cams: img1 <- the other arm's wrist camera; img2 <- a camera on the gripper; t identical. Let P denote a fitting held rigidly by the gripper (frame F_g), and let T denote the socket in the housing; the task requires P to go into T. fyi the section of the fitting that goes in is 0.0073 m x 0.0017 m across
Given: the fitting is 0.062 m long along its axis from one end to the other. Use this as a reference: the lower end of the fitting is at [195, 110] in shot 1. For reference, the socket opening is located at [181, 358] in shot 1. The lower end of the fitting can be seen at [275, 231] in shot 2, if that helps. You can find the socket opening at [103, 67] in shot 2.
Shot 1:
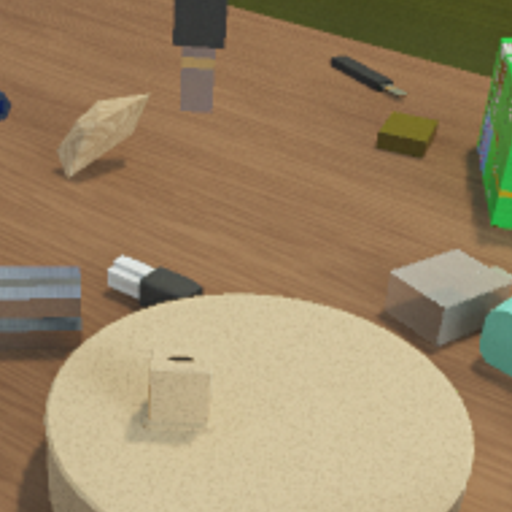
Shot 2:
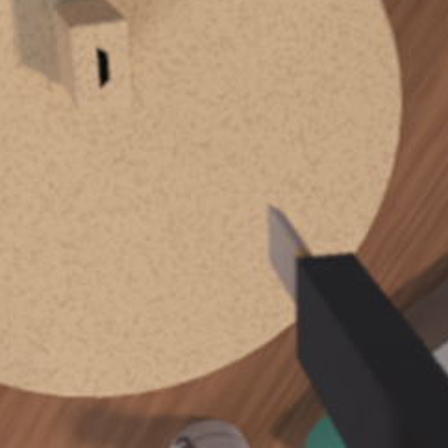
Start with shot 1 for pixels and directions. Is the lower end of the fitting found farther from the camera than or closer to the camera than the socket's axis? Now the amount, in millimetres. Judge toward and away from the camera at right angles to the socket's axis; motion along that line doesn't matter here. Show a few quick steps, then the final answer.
Shot 1: leading end at [195, 110], socket at [181, 358]
Shot 2: leading end at [275, 231], socket at [103, 67]
Let g be the gap along the axis, d the offset away from shot 1's camera, and s the offset to the right in shot 1
s ≈ 0.8 mm
In shot 1 it looks 56.0 mm out along the axis: 0.81 g + 0.59 d = 56.0
In shot 2 it looks 3.7 mm across the axis (right is positive): 0.85 d - 0.52 s = 3.7
Solving: g = 65.6 mm, d = 4.8 mm
=> Farther, 4.8 mm
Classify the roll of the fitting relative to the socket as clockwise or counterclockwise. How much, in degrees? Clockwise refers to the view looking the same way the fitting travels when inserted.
Clockwise, 1°
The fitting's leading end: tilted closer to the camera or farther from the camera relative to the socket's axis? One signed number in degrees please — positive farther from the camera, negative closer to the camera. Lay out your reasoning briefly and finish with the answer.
Leading end at [195, 110]
20 mm back along its center line: [200, 23]
If it were straight, that would be at [200, 20]
The difference has a component of 2.7 px closer to the camera
At about 1.42 px/mm, that's 2.7 / 1.42 = 1.9 mm
Its back end leans asin(1.9 / 20) = 5° that way, so its leading end points farther from the camera
=> 5
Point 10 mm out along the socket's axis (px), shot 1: [182, 327]
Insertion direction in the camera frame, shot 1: [-0.08, 0.81, 0.58]
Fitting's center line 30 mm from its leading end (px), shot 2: [381, 394]
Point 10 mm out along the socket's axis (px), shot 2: [116, 84]
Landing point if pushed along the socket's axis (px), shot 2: [130, 67]
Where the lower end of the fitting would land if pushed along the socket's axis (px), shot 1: [185, 348]
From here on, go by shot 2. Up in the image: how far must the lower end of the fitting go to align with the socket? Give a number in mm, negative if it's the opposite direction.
0.2
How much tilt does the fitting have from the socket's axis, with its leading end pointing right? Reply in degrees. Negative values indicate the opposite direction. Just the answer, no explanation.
5
